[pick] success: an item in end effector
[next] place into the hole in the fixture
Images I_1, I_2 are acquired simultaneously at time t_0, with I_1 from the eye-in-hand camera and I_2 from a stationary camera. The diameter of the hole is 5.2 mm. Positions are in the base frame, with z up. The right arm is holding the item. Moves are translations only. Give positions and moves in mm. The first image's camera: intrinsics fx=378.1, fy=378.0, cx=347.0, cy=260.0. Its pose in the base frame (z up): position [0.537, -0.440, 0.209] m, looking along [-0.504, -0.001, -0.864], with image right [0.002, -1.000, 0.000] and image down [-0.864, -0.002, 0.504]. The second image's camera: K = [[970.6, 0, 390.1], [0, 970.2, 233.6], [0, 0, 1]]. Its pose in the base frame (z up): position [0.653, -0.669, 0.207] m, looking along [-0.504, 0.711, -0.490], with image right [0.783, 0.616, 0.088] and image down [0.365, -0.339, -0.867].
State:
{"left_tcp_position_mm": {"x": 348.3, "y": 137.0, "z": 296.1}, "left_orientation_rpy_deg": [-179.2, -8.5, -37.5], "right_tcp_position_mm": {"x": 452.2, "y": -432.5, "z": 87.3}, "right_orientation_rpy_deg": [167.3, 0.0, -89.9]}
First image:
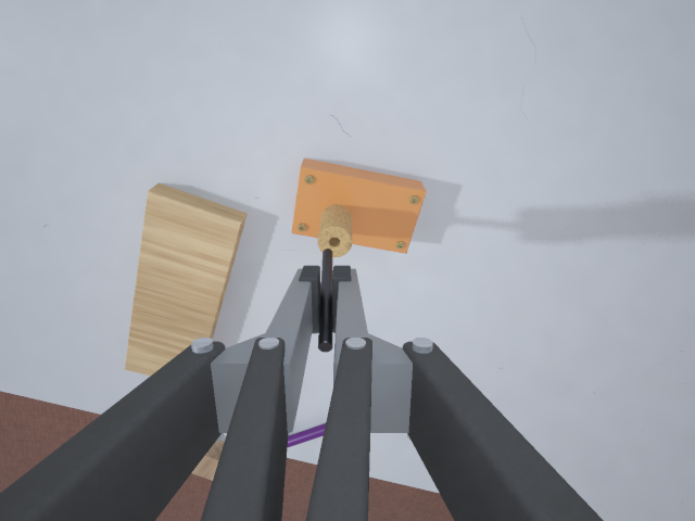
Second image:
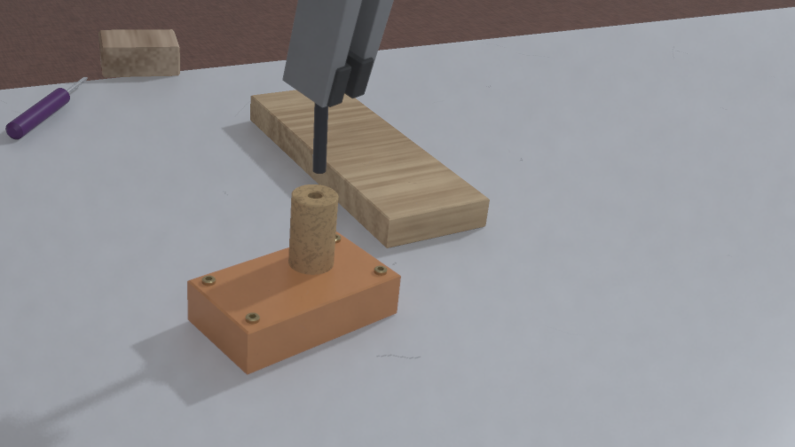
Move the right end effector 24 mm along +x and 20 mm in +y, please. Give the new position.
{"x": 476.2, "y": -412.5, "z": 87.3}
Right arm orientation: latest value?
[167.3, 0.0, -89.9]
